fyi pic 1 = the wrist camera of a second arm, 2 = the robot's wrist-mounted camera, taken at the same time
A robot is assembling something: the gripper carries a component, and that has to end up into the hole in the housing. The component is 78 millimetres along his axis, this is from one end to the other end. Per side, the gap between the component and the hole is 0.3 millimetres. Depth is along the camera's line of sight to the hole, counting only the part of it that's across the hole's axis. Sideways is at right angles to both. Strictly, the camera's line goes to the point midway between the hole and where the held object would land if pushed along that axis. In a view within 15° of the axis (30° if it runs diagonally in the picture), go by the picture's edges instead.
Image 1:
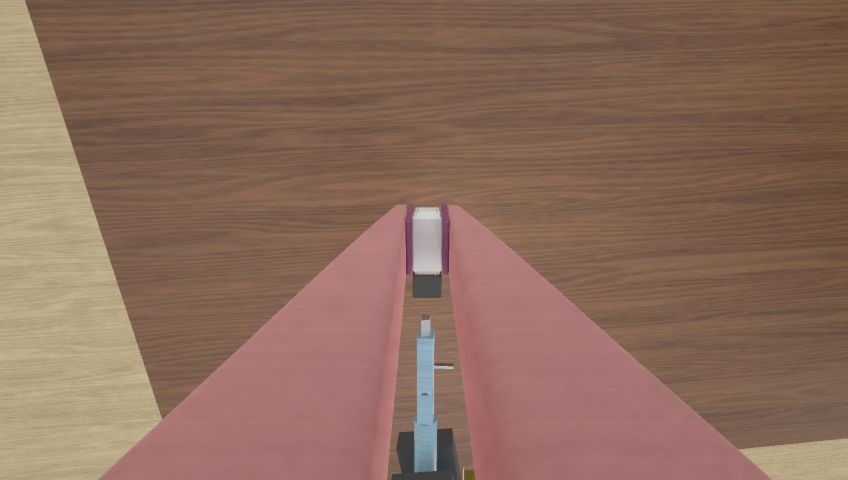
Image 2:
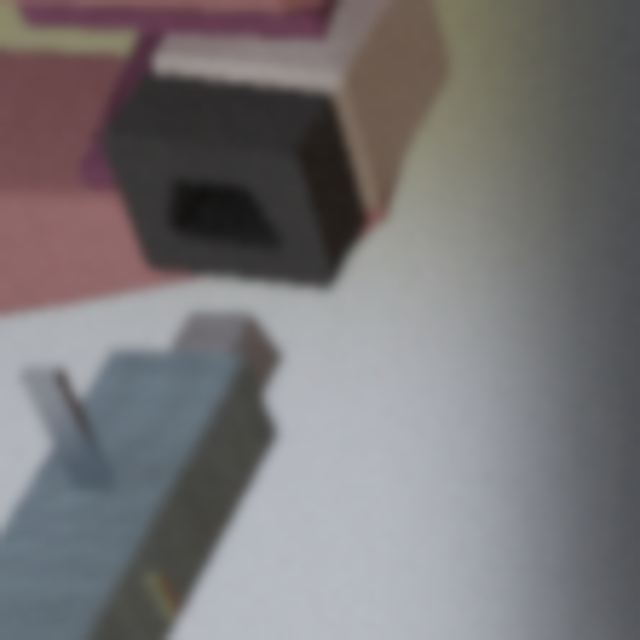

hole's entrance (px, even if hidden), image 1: (427, 291)
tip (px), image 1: (425, 317)
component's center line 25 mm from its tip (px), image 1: (425, 390)
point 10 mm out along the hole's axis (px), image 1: (427, 323)
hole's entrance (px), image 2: (219, 213)
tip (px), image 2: (230, 333)
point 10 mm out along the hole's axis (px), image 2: (153, 322)
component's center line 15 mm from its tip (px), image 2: (126, 515)
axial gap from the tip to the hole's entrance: 10 mm
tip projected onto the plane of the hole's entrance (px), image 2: (291, 228)
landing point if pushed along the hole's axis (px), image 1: (425, 287)

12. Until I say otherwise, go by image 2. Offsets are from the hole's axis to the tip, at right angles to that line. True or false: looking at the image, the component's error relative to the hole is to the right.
True

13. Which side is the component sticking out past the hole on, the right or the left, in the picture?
right

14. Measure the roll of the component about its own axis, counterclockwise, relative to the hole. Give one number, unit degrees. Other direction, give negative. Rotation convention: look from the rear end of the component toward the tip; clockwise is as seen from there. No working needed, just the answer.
4

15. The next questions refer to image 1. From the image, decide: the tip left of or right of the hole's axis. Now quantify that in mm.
0 mm

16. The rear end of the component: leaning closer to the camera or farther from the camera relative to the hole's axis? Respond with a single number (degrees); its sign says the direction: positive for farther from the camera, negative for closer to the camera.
0
